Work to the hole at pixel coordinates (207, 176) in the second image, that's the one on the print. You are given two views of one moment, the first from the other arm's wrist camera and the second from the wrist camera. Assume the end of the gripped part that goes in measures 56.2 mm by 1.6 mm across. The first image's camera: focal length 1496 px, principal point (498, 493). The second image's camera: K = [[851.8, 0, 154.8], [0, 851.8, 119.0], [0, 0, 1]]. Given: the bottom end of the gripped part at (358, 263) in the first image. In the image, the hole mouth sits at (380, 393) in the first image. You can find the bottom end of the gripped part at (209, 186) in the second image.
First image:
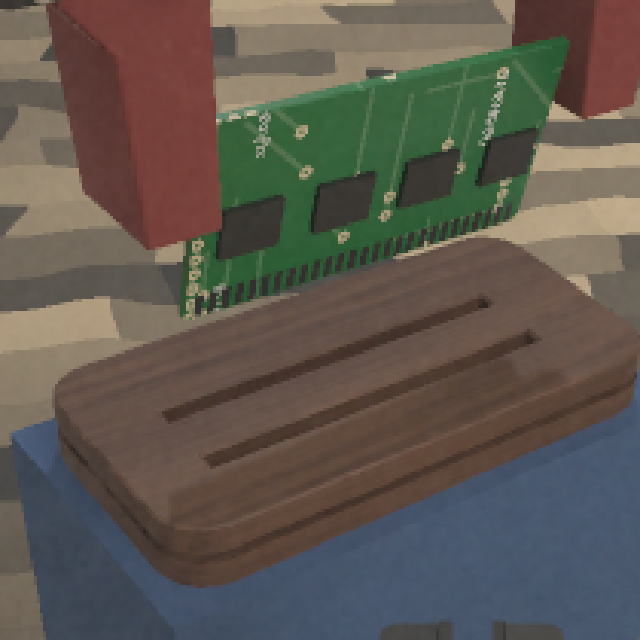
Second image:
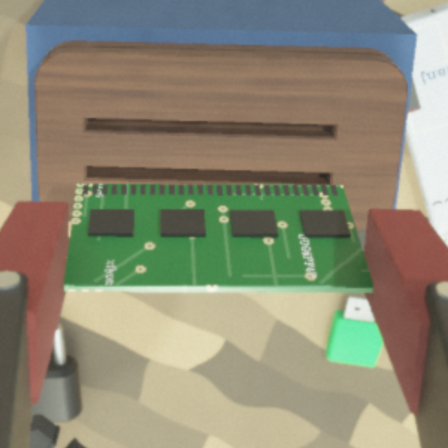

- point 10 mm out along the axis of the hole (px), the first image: (382, 336)
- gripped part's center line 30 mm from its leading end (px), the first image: (397, 83)
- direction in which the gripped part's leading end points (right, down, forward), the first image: [-0.23, 0.64, 0.73]
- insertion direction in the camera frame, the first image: [-0.07, 0.77, 0.64]
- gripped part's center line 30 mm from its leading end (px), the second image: (218, 285)
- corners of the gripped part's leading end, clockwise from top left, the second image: (80, 183), (338, 184), (337, 190), (81, 189)
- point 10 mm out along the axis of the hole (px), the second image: (208, 194)
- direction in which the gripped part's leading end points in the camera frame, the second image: [0.00, -0.53, 0.85]
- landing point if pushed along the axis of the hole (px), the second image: (207, 153)
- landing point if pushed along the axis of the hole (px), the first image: (356, 374)
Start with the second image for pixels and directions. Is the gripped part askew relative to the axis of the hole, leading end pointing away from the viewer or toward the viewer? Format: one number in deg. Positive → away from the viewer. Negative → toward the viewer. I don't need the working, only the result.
-12
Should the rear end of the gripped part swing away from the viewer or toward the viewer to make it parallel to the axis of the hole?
toward
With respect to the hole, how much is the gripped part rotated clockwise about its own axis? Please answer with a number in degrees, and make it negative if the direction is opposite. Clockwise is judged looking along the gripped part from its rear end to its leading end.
0
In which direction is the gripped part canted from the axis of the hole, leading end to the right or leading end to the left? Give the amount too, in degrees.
left, 1°
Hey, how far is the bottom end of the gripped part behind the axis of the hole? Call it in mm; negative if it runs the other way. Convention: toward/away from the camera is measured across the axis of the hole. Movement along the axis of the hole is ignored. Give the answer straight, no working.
-5.8
